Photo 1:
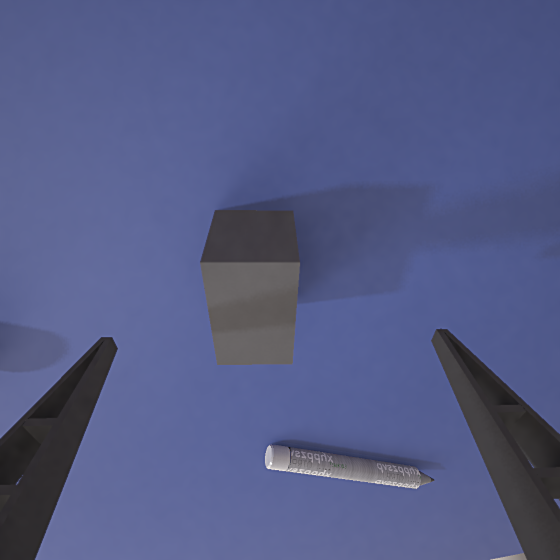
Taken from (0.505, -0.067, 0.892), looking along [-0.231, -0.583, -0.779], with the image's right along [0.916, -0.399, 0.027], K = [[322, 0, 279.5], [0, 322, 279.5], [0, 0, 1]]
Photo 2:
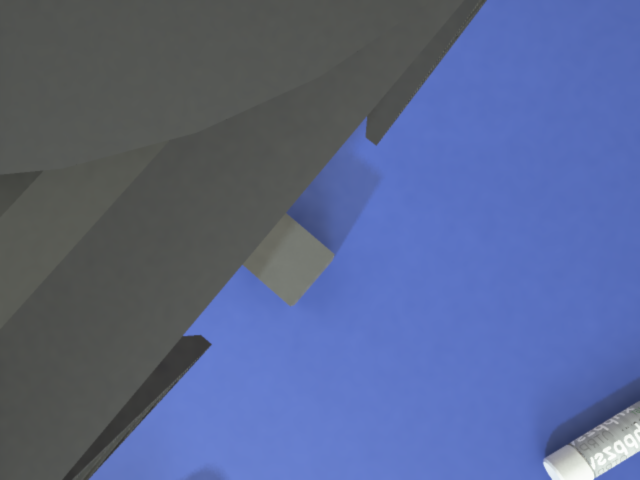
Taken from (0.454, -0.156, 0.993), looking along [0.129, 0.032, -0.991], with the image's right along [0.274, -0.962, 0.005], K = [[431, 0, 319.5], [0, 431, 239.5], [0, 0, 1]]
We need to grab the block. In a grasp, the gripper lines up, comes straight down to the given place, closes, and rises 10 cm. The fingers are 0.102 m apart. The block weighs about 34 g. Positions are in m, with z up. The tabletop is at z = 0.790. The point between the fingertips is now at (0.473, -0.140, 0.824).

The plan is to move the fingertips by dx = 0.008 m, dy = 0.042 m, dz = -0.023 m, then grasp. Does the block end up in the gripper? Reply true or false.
false

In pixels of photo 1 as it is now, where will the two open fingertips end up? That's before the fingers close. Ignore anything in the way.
(65, 189) and (412, 183)

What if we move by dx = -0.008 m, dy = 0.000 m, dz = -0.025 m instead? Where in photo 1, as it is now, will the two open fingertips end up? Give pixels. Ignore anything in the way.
(123, 297) and (386, 291)

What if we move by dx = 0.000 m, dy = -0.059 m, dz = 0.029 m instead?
(200, 506) and (484, 496)

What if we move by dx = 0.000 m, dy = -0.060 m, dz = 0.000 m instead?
(213, 426) and (450, 419)

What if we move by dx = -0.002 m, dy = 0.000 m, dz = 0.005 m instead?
(103, 357) and (433, 349)
